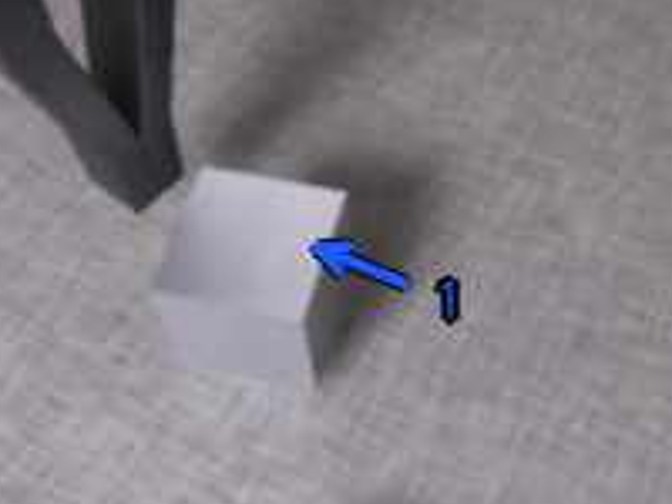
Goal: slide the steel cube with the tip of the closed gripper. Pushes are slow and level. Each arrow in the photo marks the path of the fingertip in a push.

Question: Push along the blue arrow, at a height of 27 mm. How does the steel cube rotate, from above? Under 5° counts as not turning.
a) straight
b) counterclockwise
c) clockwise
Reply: b
